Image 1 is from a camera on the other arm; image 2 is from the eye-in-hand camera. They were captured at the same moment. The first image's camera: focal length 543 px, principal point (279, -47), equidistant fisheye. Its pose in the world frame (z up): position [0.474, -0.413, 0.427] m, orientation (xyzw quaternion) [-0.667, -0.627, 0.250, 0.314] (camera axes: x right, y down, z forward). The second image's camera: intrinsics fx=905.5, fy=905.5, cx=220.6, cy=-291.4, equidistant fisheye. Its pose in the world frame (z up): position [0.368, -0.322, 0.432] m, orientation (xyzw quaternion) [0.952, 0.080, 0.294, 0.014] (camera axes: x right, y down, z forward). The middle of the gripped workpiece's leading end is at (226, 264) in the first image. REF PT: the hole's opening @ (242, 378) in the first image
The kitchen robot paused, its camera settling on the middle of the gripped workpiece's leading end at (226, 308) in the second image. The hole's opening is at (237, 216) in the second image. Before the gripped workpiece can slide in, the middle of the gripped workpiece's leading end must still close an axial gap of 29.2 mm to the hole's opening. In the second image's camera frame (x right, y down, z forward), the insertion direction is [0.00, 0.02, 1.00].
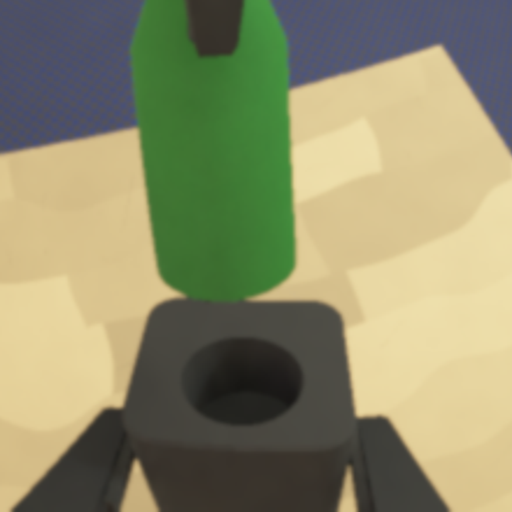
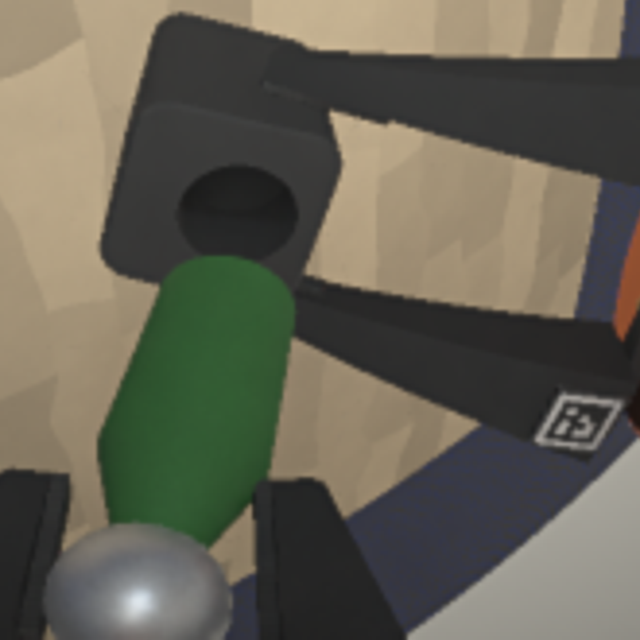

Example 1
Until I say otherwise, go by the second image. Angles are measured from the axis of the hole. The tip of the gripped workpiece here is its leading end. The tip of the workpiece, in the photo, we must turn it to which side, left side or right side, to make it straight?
left

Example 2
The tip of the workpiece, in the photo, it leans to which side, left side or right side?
right

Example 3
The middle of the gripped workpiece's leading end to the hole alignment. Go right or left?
Right

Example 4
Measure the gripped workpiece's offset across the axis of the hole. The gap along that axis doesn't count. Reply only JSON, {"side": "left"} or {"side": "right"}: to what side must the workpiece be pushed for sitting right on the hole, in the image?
{"side": "right"}
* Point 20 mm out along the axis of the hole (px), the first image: (237, 311)
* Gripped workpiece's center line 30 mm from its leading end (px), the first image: (211, 87)
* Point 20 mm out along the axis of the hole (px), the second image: (239, 273)
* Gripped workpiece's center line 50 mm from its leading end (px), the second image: (159, 536)
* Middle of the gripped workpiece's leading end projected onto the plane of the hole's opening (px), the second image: (225, 219)
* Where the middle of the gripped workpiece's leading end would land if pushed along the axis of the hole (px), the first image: (234, 370)

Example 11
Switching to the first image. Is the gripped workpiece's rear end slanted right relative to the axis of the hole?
No

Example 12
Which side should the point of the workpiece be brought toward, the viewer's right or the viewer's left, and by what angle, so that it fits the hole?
The viewer's left, 2°
